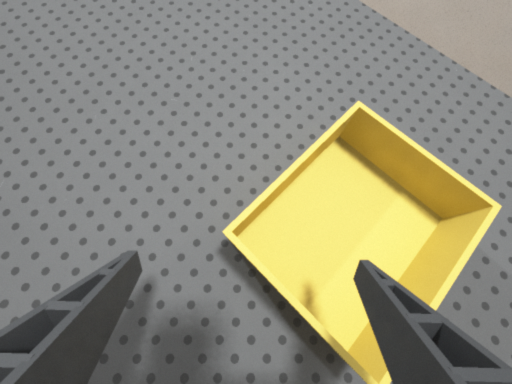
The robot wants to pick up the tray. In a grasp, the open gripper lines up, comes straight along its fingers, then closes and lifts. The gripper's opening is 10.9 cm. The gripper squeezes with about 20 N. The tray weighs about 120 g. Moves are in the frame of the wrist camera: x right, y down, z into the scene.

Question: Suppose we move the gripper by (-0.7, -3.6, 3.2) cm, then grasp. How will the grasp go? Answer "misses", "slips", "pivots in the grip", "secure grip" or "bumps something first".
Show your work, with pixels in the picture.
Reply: Open fingertips: (156, 190) and (323, 197)
Their height above the table: 4.4 cm
Way in: clear.
The fingers overlap it by 0.4 cm from their tips.
They meet a corner or a slope.
That's too steep for friction to hold.
Answer: slips

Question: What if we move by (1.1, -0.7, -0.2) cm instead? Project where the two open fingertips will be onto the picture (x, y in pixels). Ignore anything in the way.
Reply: (160, 248) and (381, 256)
